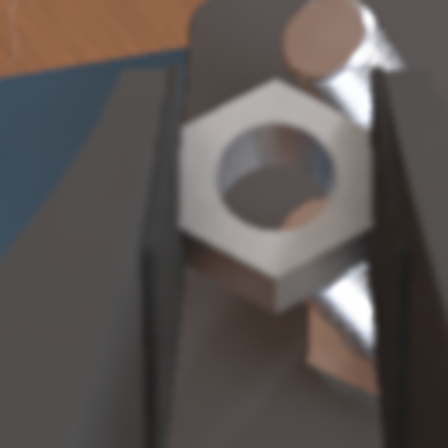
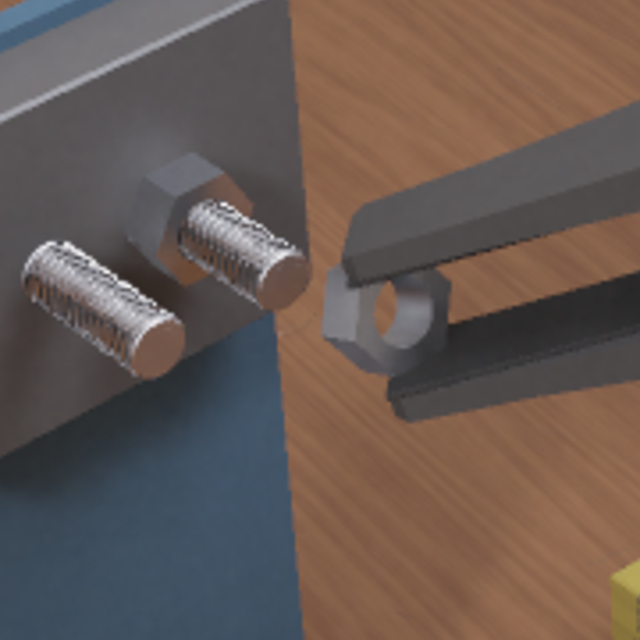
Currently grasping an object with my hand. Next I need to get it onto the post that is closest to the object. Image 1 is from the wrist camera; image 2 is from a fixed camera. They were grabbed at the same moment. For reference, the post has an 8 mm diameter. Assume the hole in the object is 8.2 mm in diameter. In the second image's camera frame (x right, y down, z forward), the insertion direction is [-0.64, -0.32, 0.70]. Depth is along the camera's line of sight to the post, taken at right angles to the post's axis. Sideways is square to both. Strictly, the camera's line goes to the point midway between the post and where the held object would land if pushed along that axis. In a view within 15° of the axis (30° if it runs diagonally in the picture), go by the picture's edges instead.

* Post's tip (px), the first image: (320, 241)
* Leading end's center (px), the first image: (275, 217)
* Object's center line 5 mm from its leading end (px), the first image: (275, 187)
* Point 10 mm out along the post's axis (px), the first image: (273, 187)
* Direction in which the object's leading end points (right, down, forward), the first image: [0.00, 0.45, 0.89]
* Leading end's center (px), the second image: (368, 306)
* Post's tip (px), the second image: (284, 282)
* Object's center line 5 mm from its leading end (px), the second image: (394, 310)
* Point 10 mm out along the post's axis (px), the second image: (339, 318)
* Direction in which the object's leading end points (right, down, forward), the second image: [-0.59, 0.03, 0.81]
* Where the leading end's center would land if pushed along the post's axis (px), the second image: (305, 265)
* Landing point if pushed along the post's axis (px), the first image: (330, 278)
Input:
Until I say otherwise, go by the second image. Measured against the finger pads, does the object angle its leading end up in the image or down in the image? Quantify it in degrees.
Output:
0°
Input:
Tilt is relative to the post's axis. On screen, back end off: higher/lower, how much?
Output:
Higher, 14°
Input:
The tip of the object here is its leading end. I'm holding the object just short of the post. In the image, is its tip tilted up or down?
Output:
Down
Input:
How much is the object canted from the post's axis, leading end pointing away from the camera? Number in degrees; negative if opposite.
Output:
16
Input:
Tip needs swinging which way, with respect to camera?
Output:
Toward the camera.
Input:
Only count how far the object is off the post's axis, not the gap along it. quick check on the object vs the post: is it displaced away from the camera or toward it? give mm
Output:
away from the camera, 1.4 mm
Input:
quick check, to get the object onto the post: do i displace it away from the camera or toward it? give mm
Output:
toward the camera, 1.4 mm
